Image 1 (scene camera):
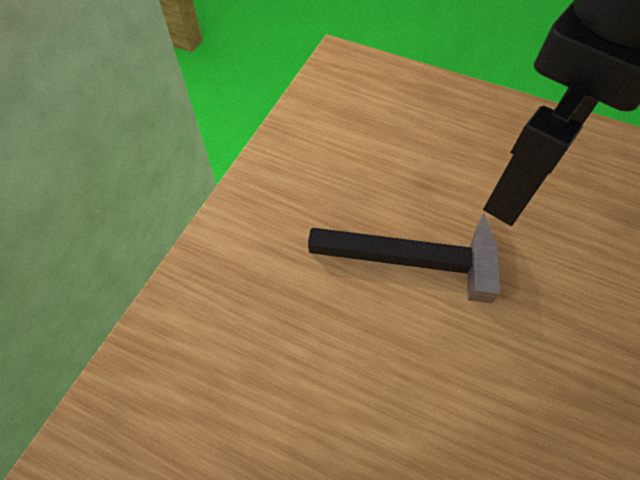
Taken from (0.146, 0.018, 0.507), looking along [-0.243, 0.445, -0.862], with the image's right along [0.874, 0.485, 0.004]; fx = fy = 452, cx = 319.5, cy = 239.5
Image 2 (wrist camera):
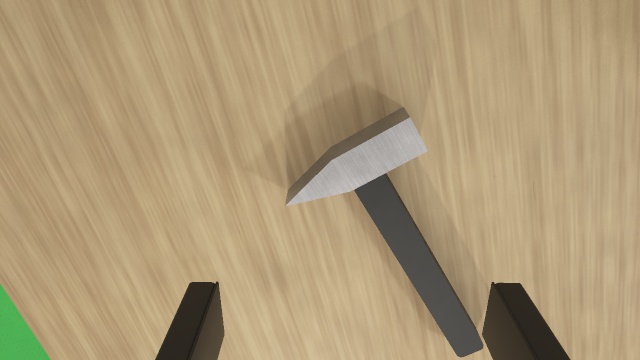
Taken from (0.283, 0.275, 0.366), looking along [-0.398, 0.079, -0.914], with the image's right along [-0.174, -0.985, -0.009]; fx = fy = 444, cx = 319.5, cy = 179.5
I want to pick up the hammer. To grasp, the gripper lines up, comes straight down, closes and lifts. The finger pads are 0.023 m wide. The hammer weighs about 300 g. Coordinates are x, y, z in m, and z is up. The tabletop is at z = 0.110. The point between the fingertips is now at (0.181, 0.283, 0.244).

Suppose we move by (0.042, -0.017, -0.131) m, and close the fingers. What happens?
A finger catches its edge, and pushes it aside.

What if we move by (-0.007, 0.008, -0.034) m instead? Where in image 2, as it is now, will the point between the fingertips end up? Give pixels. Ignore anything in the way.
(331, 269)

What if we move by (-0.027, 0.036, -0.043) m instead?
(280, 302)

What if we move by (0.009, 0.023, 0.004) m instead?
(281, 305)

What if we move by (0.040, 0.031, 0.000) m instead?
(237, 222)

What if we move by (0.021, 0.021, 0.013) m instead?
(275, 292)

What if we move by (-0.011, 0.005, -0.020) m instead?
(342, 297)

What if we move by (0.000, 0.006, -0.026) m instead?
(333, 267)
